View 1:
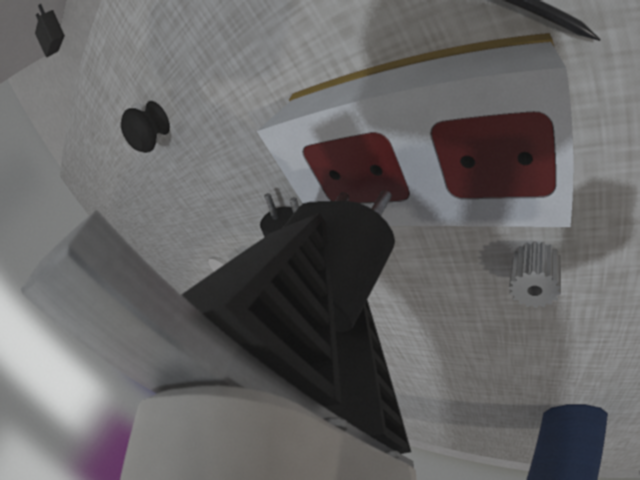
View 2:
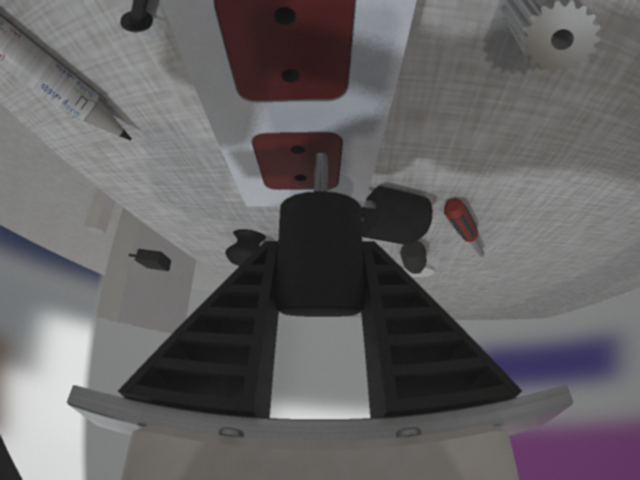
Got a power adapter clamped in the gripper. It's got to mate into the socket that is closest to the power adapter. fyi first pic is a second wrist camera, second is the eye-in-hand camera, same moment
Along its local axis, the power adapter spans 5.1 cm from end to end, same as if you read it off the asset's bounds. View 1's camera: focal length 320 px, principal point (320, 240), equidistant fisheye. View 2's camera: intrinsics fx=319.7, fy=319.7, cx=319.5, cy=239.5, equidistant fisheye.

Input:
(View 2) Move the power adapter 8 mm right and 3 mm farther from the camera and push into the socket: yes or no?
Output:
No. That move goes the wrong way. Swing the power adapter's back end 3 degrees closer to the camera, pivoting on its tip. Shift the power adapter 8 mm left and 3 mm farther from the camera. Then push it straight in.
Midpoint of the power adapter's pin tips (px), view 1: (365, 194)
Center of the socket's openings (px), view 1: (354, 172)
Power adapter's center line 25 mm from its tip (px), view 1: (335, 241)
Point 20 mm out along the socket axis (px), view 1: (332, 207)
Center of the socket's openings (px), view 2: (299, 164)
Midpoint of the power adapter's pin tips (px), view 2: (320, 168)
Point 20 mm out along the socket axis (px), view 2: (297, 212)
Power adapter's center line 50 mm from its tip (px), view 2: (319, 309)
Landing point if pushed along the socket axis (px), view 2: (320, 160)
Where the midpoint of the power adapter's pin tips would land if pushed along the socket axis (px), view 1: (368, 188)
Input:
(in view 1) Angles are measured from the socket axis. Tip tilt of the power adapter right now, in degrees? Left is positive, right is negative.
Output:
-3°
